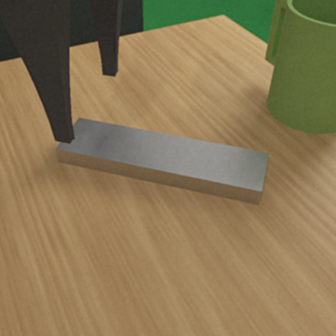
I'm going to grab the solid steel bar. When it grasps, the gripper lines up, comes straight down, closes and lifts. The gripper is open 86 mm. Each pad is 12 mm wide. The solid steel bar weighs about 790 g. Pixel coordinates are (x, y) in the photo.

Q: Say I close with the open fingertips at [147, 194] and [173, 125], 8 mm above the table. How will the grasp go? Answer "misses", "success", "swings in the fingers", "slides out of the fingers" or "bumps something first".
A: success
